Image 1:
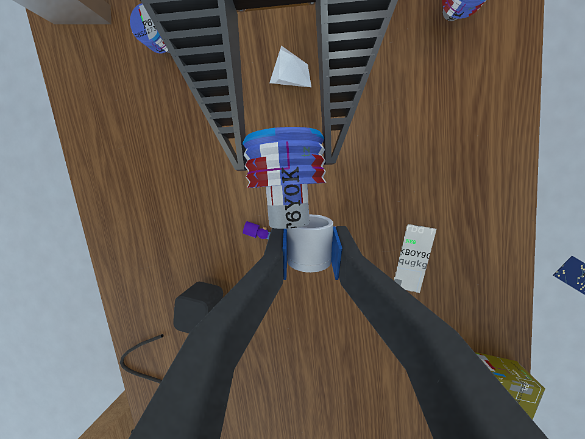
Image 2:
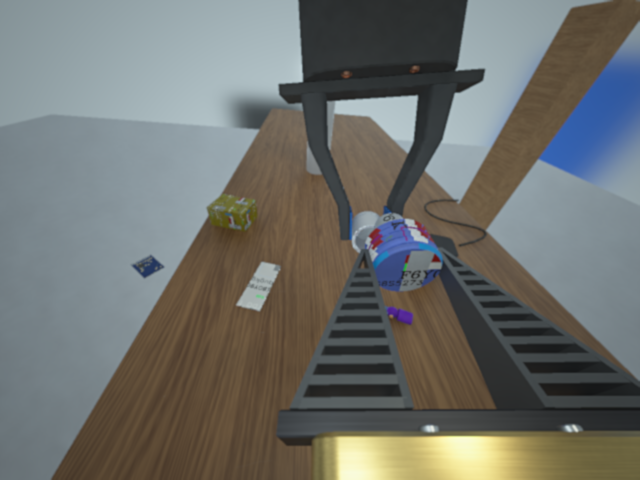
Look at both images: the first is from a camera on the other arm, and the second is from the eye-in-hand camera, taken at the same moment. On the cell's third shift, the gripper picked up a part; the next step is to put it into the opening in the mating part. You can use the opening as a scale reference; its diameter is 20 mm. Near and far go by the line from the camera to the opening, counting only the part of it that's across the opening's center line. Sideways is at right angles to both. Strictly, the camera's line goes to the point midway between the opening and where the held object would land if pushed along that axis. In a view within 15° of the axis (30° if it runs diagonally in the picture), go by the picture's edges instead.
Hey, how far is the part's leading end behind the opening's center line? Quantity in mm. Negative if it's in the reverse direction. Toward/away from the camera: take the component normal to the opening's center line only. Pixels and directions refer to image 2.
-10
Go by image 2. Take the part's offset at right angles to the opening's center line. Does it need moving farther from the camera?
Yes.
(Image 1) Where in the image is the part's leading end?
[289, 225]
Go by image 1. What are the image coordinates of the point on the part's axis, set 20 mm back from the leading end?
[286, 182]
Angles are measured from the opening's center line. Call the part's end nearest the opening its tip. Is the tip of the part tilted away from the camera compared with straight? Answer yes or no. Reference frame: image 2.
no
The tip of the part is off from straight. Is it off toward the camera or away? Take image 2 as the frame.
toward
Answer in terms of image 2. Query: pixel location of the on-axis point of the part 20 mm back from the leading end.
[396, 245]
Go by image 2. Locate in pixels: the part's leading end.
[388, 224]
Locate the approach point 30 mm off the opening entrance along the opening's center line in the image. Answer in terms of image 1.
[311, 163]
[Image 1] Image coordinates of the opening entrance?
[309, 221]
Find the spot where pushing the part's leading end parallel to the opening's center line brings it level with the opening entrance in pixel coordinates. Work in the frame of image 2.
[387, 222]
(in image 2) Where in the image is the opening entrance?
[369, 241]
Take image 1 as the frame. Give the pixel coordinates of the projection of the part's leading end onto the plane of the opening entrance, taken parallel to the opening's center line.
[289, 230]
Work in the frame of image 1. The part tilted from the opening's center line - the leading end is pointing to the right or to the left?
Right
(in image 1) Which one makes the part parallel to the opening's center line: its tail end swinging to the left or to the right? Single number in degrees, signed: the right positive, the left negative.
4
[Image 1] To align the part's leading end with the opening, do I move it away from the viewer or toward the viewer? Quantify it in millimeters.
Away, 15 mm
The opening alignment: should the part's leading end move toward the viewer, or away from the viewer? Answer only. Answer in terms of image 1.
Away
